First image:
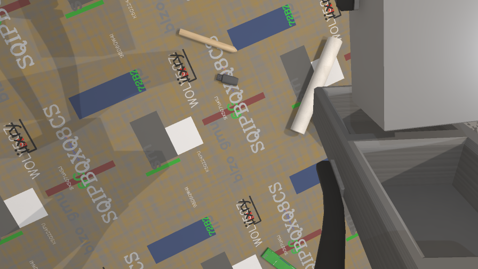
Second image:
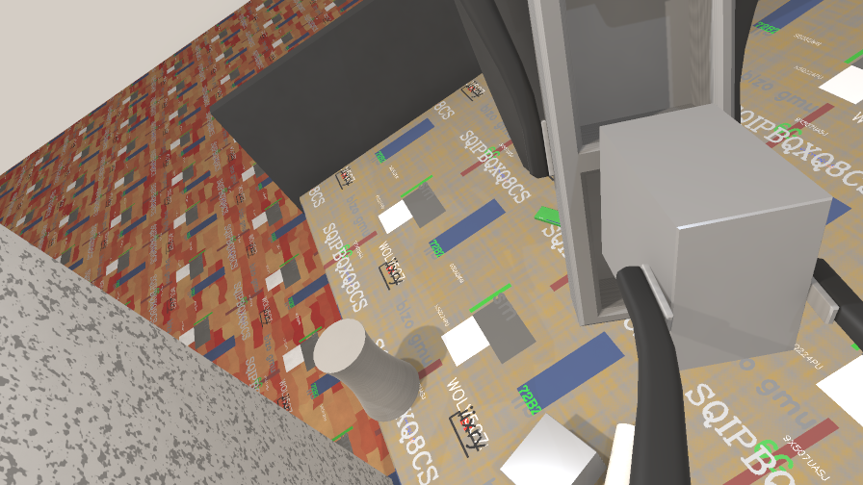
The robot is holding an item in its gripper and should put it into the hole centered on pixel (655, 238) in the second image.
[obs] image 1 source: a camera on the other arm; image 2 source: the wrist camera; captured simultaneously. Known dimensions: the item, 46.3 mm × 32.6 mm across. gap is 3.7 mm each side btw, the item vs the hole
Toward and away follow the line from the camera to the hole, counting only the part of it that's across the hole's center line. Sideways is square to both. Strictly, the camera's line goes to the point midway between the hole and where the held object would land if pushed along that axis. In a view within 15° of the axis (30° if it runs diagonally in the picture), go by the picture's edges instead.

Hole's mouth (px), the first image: (378, 105)
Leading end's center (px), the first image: (406, 109)
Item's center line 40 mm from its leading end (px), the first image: (408, 7)
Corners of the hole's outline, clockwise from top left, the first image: (326, 89), (398, 85), (450, 127), (352, 131)
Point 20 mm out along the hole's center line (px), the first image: (384, 65)
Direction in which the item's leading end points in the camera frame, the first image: [0.15, 0.94, 0.32]
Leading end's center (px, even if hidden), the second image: (652, 183)
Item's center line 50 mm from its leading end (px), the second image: (734, 285)
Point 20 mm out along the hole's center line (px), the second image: (674, 267)
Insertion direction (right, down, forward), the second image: [0.05, -0.46, 0.88]
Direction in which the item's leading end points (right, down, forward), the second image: [-0.07, -0.57, 0.82]
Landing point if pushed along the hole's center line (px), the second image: (645, 174)
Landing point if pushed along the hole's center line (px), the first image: (403, 126)
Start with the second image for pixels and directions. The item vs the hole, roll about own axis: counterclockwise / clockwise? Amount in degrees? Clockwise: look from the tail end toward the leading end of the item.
Clockwise, 2 degrees
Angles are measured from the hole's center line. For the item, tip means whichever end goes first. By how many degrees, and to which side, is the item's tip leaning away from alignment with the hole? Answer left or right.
7 degrees, left
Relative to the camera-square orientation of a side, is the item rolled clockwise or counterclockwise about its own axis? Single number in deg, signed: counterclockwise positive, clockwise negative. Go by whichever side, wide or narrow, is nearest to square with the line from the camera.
-32
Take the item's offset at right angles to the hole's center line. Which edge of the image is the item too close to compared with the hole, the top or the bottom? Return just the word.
top
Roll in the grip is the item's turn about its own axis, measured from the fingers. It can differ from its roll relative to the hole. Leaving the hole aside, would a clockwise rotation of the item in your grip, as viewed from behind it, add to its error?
No
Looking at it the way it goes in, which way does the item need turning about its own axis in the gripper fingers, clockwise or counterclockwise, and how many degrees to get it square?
6° clockwise
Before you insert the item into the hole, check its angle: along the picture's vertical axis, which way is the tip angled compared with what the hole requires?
Up
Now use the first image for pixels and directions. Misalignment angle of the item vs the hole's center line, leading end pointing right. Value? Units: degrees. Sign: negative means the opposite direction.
8
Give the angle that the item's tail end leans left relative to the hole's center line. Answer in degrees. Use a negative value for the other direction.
8
